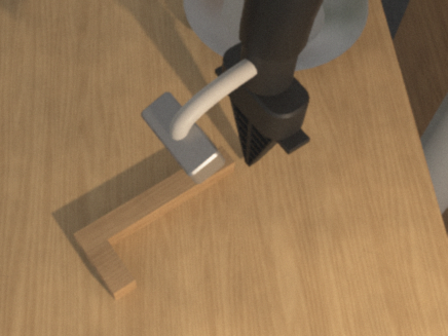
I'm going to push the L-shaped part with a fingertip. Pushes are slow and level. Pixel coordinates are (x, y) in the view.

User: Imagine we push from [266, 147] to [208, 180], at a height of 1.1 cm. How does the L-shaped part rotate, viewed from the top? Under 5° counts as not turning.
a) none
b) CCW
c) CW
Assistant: a
